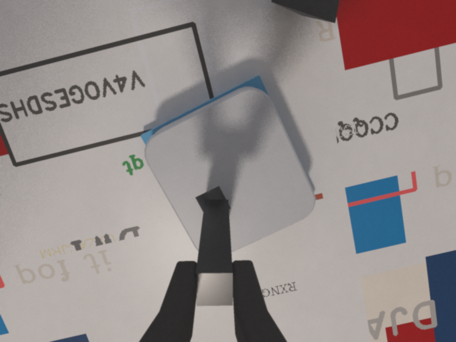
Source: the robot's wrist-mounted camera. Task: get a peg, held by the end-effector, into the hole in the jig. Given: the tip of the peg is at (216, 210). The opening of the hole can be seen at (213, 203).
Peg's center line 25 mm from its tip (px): (216, 229)
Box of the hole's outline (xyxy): [195, 185, 231, 219]
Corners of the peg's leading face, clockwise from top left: (204, 199), (228, 199), (228, 221), (205, 221)
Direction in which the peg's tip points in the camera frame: [-0.02, -0.25, 0.97]
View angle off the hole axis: 20°
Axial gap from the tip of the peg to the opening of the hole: 0.2 mm
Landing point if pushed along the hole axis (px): (216, 210)
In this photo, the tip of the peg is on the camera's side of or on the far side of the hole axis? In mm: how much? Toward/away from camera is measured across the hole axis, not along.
4.2 mm to the far side
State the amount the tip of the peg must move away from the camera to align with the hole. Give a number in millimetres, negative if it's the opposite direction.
-4.2
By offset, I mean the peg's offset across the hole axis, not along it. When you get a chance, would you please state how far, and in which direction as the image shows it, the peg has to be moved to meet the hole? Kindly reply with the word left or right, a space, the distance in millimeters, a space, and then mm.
left 2.1 mm
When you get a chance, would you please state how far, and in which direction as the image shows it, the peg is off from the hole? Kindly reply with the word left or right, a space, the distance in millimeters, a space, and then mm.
right 2.1 mm
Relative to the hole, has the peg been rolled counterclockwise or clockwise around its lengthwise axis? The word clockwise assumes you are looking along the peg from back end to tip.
Clockwise
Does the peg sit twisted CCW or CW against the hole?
It sits twisted 26° CW.
